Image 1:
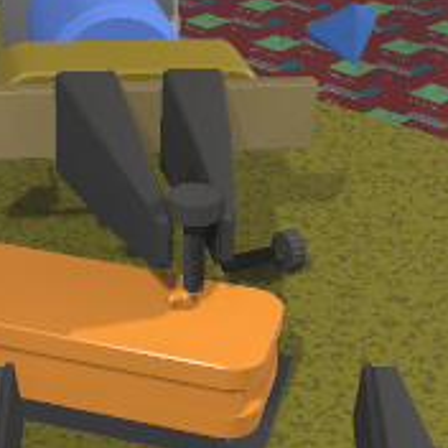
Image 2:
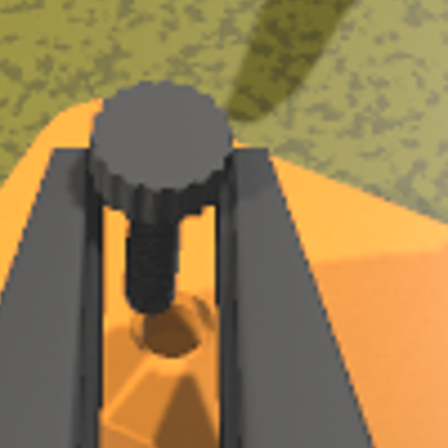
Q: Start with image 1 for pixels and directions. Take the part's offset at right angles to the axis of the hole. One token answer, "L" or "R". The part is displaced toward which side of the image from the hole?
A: R
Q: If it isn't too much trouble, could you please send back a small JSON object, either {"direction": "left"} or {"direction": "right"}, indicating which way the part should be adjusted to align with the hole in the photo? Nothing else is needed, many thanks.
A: {"direction": "left"}
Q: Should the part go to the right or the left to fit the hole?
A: It should go to the left.
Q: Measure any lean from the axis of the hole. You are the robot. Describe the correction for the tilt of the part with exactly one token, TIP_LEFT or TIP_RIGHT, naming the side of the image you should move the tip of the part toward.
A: TIP_LEFT
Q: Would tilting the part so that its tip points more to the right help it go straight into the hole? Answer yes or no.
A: no
